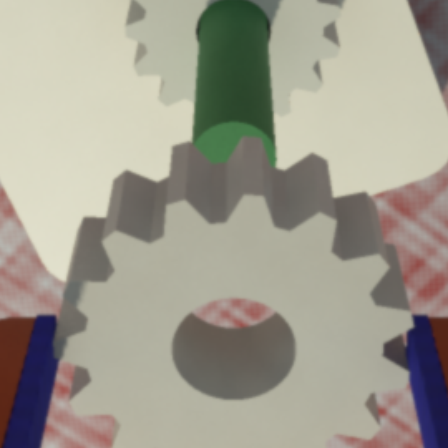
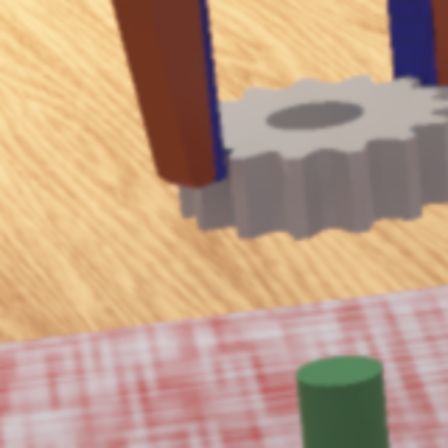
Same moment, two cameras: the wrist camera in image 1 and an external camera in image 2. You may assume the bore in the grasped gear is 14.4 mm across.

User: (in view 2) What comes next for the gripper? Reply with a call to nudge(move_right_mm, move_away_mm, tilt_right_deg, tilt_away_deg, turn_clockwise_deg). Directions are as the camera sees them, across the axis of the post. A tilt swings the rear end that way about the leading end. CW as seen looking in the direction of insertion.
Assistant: nudge(0.0, 0.0, 0, 0, 0)
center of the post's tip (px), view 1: (233,160)
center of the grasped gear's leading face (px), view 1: (233,280)
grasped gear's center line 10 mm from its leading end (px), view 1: (233,338)
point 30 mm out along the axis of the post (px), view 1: (233,297)
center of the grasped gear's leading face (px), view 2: (322,194)
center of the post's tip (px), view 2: (339,370)
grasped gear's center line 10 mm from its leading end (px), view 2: (316,127)
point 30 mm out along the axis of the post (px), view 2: (320,173)
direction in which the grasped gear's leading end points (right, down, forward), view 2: [0.12, 0.90, 0.43]
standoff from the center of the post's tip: 27 mm
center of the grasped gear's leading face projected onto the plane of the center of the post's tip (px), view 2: (338,370)
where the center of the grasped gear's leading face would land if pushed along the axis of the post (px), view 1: (233,160)
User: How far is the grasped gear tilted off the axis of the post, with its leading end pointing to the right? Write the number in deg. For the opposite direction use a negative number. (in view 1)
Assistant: 0
